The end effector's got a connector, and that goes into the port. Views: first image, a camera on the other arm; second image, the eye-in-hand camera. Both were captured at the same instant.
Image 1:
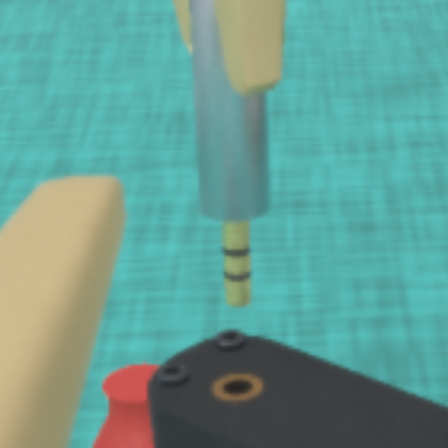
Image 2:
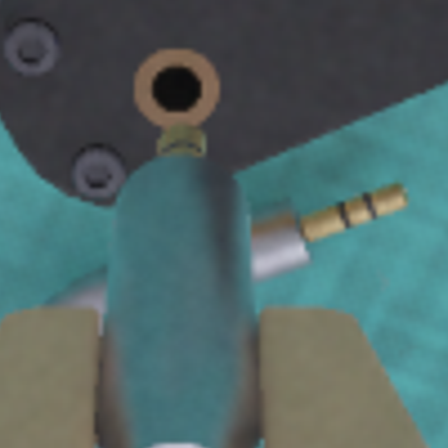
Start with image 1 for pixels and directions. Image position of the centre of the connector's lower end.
(238, 303)

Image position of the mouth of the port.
(237, 387)

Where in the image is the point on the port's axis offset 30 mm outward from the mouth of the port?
(222, 187)

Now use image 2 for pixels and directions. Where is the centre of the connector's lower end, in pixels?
(182, 143)

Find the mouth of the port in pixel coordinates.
(176, 88)

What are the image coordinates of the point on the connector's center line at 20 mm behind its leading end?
(181, 255)

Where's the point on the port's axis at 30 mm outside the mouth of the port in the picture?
(174, 256)

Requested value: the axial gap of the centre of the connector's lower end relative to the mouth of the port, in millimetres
13.0

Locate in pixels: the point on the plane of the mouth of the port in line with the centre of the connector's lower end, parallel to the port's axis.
(183, 78)

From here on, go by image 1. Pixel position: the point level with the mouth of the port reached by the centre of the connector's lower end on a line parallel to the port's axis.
(245, 387)

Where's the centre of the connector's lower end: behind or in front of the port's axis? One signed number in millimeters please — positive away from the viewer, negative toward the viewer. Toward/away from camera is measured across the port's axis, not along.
-0.2

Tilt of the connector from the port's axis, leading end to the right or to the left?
left

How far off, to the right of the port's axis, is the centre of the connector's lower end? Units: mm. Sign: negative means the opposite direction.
1.0

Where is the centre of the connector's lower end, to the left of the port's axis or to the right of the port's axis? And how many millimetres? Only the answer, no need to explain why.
1.0 mm right

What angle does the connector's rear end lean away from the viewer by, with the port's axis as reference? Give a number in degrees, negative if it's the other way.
0.9
